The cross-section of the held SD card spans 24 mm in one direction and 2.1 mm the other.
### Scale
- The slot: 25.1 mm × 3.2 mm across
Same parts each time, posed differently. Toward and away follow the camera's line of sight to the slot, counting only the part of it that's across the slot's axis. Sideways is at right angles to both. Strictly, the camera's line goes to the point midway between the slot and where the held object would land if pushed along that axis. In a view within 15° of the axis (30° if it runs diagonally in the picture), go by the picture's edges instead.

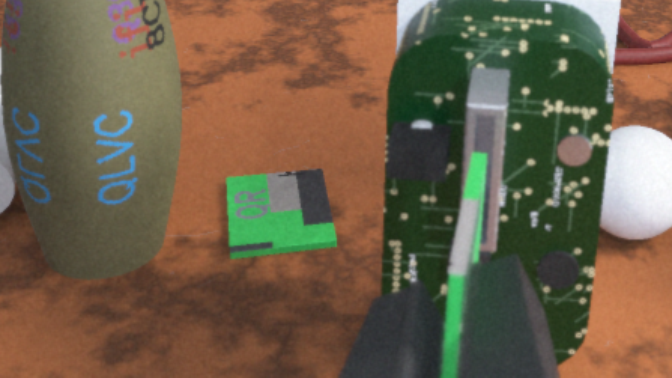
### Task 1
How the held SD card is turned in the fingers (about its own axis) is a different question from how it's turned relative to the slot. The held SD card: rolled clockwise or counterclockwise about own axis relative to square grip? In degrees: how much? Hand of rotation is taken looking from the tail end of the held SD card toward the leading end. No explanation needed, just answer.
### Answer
Clockwise, 26 degrees

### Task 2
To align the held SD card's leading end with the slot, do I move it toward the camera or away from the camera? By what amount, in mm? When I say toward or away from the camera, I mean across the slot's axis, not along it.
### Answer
Away, 3.0 mm
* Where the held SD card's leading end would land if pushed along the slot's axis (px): (481, 165)

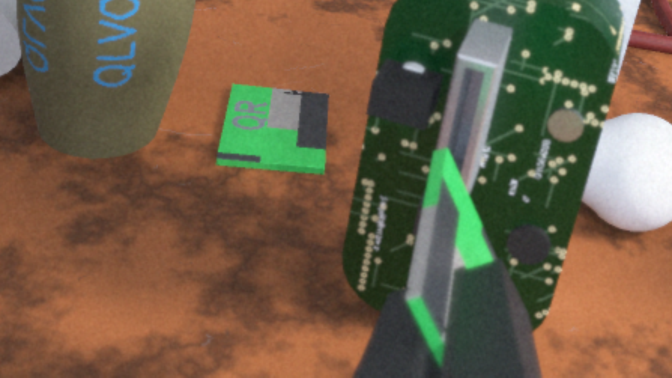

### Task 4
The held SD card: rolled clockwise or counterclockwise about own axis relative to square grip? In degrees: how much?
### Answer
Clockwise, 2 degrees

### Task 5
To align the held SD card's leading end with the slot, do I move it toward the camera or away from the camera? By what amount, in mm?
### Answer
Toward, 4.2 mm
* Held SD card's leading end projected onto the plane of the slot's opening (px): (485, 170)

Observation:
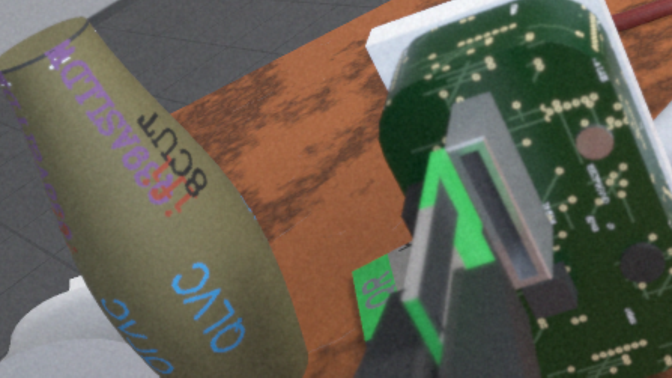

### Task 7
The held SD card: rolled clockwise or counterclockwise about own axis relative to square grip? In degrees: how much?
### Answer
0 degrees

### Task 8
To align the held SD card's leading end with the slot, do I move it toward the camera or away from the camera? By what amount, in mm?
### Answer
Away, 2.8 mm
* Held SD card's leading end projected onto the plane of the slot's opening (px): (471, 199)

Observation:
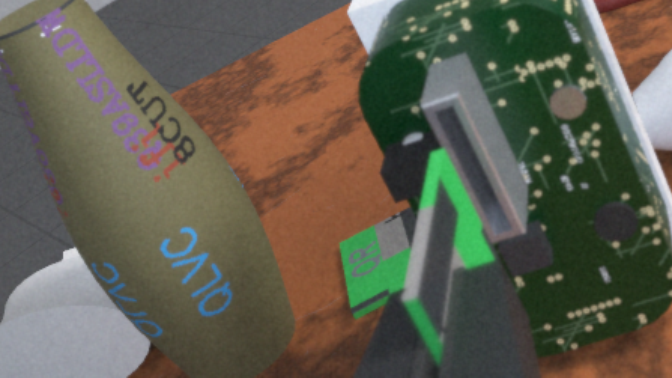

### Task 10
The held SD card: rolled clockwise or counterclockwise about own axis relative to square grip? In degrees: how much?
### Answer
0 degrees

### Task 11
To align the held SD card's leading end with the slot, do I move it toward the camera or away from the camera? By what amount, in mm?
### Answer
0.0 mm
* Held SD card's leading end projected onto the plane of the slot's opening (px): (474, 172)

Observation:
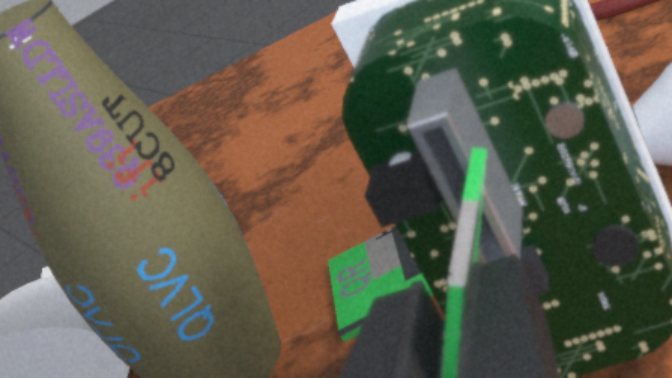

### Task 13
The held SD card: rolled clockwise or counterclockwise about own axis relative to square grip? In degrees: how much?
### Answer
Clockwise, 26 degrees

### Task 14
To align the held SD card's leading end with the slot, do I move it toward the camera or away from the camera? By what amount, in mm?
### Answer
Toward, 3.1 mm
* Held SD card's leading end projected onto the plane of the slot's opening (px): (474, 214)

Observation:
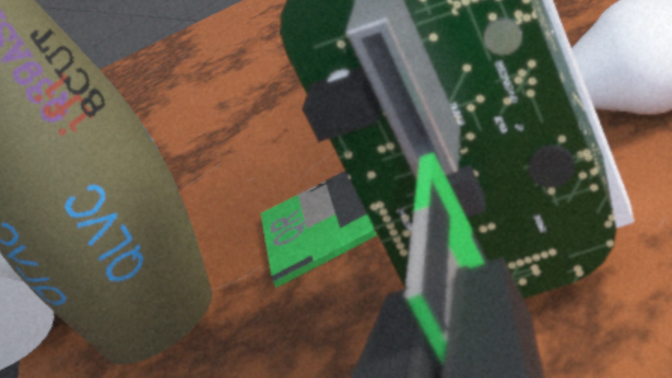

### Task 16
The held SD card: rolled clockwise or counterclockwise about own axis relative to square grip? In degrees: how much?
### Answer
0 degrees

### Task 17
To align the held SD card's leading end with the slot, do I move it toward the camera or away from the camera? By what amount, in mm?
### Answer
Toward, 14.2 mm
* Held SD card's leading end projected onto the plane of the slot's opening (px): (460, 189)
